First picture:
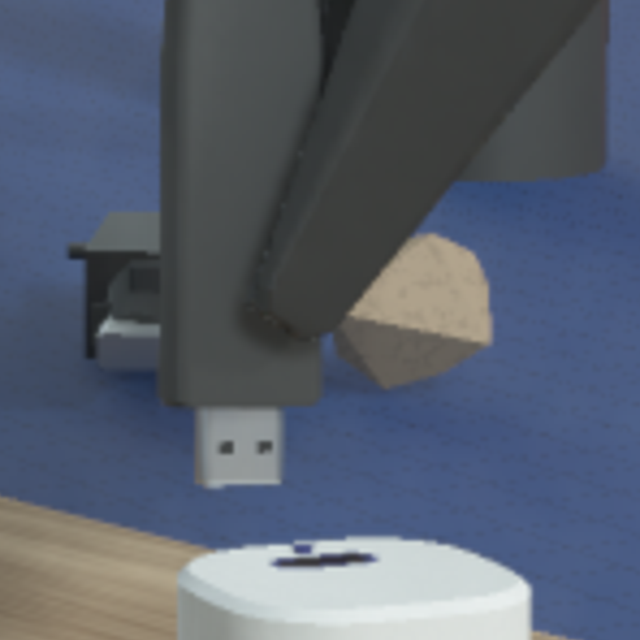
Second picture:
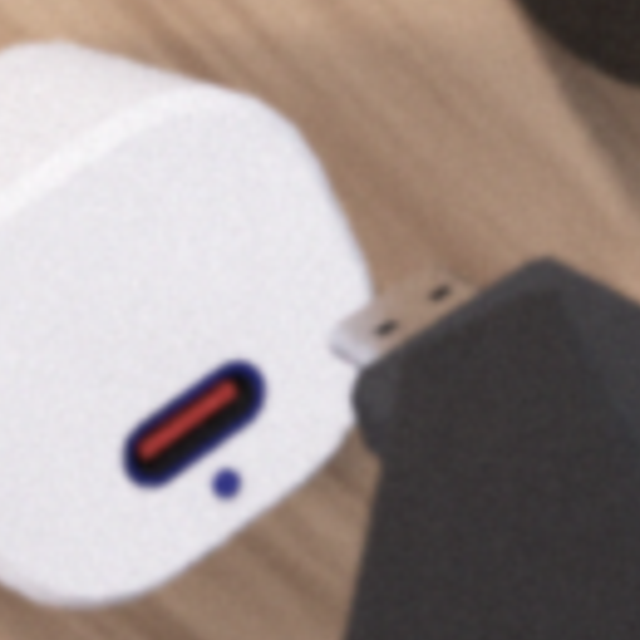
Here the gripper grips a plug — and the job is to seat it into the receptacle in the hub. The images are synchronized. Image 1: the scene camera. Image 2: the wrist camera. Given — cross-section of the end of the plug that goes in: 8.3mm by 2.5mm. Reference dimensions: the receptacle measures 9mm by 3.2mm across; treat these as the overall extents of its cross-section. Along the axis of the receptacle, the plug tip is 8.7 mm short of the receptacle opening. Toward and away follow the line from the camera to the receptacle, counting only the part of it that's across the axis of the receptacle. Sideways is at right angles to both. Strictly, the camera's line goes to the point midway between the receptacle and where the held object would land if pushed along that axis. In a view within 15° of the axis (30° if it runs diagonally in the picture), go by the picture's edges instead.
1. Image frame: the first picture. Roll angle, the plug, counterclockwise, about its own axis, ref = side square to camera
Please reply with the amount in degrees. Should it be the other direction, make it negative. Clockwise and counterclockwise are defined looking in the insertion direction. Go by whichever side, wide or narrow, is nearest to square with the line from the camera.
24
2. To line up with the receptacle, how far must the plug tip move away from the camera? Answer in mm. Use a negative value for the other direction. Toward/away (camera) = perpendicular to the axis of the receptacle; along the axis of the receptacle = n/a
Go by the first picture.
7.8
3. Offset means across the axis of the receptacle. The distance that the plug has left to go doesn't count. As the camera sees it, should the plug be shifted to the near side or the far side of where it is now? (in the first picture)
the far side
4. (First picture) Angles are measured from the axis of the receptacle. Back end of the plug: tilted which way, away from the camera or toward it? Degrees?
Away from the camera, 6°
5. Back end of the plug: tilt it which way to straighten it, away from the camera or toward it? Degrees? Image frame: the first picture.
Toward the camera, 6°
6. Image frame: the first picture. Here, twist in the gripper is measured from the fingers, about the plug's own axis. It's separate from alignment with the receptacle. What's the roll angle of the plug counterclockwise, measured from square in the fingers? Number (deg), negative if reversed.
-13
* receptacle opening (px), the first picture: (324,561)
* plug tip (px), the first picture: (239,483)
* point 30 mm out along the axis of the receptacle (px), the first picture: (326,232)
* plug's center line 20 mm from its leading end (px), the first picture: (240,258)
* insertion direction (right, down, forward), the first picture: [0.01, 0.99, 0.11]
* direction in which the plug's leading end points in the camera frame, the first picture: [0.00, 1.00, 0.01]
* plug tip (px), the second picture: (386,309)
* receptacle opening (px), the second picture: (194,424)
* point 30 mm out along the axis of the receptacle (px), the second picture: (497,592)
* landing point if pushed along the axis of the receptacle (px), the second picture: (305,275)
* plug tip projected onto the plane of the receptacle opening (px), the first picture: (239,579)
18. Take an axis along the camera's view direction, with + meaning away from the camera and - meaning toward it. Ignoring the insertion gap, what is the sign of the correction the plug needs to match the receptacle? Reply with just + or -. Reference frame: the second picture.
-
